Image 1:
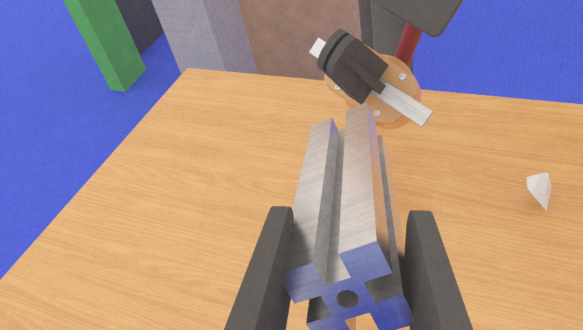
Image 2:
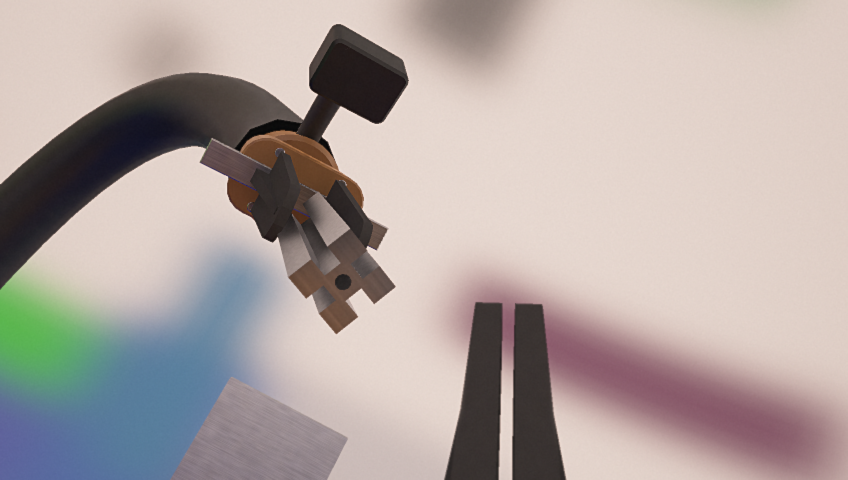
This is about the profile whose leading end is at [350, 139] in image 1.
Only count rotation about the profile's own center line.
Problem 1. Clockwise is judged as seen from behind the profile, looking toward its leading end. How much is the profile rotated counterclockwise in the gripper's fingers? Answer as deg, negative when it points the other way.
+25
